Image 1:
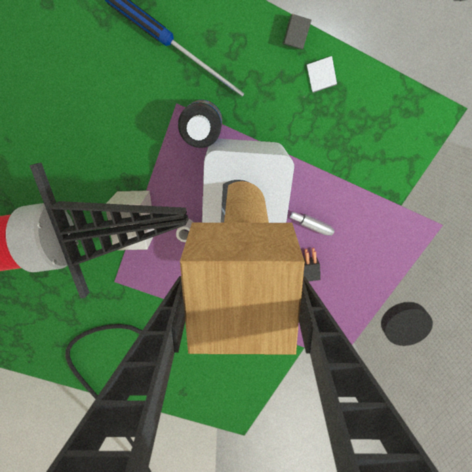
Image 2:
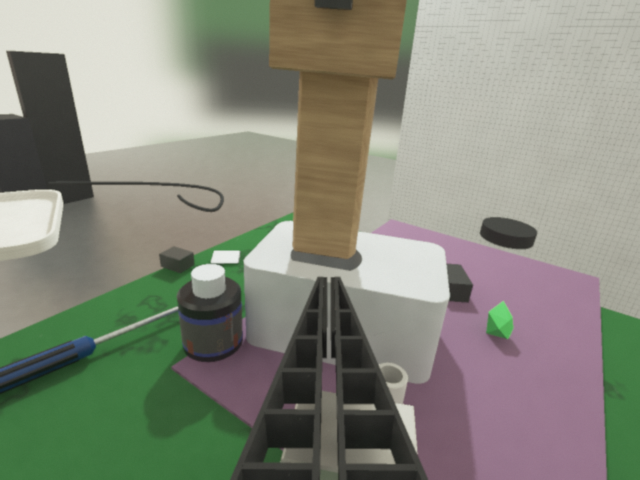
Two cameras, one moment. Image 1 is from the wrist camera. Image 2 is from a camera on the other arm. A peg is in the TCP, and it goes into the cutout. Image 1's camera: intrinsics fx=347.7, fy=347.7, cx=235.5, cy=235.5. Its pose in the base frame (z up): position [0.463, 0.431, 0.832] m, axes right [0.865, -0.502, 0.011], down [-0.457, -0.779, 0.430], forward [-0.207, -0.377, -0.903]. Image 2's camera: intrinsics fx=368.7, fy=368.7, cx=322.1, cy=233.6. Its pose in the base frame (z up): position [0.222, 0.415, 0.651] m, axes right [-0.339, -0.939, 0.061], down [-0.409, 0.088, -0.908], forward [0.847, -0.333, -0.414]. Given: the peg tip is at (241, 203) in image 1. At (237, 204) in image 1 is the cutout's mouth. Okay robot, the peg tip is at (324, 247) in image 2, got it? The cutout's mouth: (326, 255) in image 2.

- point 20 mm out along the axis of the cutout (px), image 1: (237, 213)
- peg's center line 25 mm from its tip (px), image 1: (241, 214)
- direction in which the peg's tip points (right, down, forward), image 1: [0.01, -0.45, 0.89]
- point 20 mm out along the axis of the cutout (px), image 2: (328, 226)
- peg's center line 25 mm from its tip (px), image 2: (327, 211)
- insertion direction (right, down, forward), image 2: [-0.06, 0.91, 0.41]
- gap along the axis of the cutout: 3.4 mm
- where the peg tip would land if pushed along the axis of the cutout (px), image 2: (323, 252)
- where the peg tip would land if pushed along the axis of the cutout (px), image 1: (241, 202)
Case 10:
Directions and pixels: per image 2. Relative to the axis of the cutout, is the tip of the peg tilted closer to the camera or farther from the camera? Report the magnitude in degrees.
2° farther
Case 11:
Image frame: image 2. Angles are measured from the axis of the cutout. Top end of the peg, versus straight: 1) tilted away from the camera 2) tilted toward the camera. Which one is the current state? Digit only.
2
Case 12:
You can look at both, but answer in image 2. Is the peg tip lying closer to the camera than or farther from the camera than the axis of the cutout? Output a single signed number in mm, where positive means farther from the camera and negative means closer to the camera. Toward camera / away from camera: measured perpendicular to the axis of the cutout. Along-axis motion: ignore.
4.0
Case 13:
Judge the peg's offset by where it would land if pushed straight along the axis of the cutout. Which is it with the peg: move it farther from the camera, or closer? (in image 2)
Move it closer to the camera, 4.0 mm.
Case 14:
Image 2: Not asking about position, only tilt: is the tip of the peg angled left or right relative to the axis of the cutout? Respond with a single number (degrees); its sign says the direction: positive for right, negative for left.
-1
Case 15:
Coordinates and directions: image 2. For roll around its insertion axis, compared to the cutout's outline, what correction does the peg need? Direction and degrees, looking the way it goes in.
Clockwise 4°
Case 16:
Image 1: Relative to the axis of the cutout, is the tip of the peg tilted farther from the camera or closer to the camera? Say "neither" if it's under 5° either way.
neither
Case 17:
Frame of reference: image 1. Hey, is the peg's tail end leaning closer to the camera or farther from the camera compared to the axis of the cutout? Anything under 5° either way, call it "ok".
ok
